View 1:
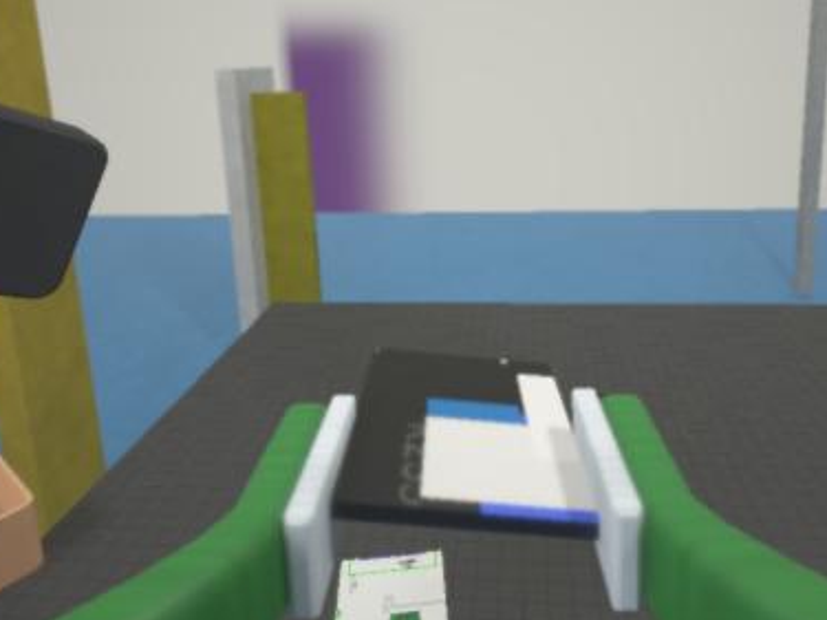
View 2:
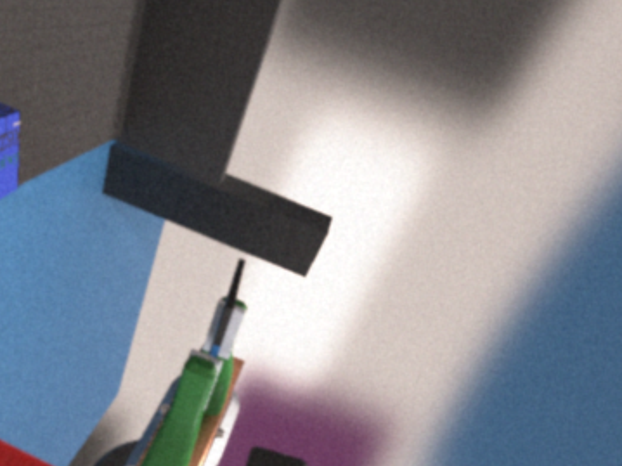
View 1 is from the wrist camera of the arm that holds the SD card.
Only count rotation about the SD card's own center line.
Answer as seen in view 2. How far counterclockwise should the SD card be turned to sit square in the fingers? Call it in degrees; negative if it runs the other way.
-8

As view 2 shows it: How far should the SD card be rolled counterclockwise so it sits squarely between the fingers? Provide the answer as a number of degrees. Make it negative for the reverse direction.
-8
